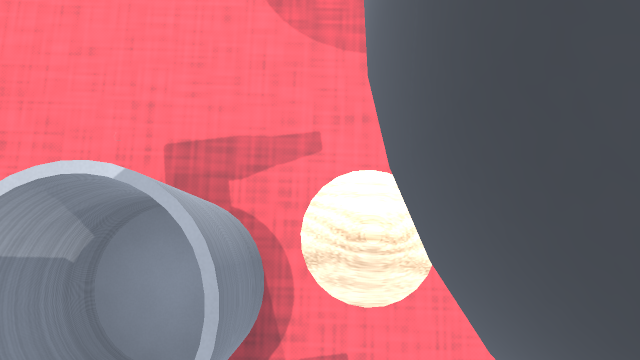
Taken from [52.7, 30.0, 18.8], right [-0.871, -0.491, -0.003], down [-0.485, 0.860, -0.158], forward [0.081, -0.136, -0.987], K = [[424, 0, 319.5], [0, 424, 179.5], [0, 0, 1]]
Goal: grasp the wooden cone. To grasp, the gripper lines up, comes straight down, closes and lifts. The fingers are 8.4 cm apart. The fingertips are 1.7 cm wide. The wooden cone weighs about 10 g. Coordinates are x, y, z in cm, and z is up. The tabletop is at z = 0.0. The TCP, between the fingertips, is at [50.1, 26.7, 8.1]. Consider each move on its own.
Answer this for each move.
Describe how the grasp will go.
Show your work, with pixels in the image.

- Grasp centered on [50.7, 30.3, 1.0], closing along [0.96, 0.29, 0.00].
Open fingertips: [260, 254] and [461, 300]
Their height above the table: 1.0 cm
Way in: a finger hits the mug at [202, 296].
Answer: A finger hits the mug on the way in.

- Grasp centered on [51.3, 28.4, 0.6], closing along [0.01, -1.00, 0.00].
Open fingertips: [322, 320] and [414, 146]
Their height above the table: 0.6 cm
Way in: clear.
The fingers overlap it by 1.0 cm from their tips.
They meet a corner or a slope.
That's too steep for friction to hold.
Answer: It slips out of the fingers as they lift.
